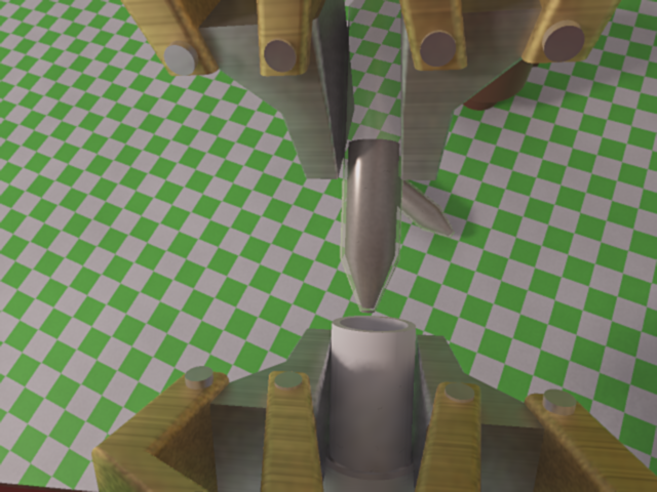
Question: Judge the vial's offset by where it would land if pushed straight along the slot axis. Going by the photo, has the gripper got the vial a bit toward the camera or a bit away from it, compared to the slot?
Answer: A bit toward the camera, 4.8 mm.
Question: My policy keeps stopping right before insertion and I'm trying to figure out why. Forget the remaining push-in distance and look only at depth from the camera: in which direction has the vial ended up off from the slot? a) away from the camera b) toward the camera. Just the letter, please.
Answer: b
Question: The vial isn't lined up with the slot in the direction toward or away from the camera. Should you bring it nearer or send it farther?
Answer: Farther
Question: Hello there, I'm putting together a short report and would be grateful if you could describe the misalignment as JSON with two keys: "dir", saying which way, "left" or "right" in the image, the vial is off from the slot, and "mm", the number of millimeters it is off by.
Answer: {"dir": "left", "mm": 1.2}
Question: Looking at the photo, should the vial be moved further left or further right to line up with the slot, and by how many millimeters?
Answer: Further right, 1.2 mm
